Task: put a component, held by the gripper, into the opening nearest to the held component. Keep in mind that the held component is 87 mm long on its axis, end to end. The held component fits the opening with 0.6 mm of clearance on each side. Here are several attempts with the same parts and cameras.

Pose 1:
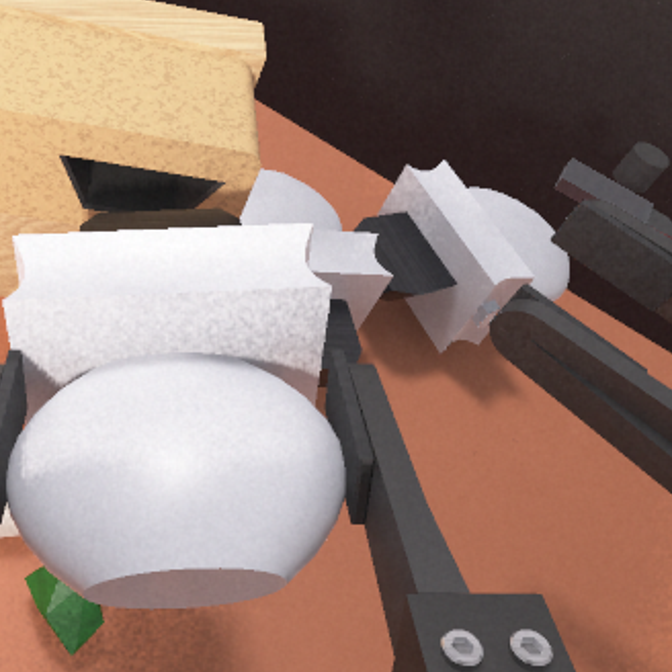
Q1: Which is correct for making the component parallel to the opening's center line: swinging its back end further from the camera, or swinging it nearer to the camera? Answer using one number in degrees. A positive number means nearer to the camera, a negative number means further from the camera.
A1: -9
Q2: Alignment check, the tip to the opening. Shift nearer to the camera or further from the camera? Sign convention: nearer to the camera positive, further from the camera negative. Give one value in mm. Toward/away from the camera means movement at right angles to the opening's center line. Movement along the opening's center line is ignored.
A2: -2
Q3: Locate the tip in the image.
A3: (159, 229)

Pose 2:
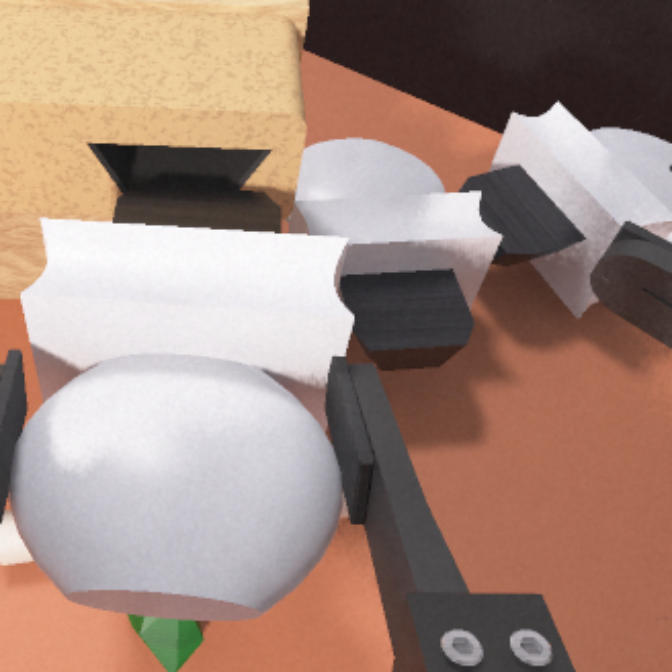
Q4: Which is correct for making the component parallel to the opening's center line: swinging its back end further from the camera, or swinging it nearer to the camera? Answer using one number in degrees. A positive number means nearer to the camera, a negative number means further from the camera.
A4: 0
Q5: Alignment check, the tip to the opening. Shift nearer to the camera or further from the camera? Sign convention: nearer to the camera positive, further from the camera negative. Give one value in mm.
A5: 5
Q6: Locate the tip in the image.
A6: (200, 204)
